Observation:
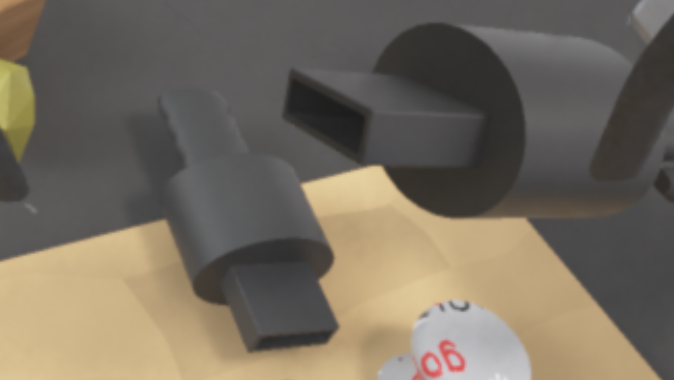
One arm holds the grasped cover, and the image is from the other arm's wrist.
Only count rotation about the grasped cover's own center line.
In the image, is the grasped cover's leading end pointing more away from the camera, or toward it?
toward
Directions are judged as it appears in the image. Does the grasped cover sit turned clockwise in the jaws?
no
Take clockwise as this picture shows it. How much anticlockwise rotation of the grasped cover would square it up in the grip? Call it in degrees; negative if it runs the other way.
-30
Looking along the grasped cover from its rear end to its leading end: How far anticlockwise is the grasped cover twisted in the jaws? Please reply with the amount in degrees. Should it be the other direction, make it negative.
-30
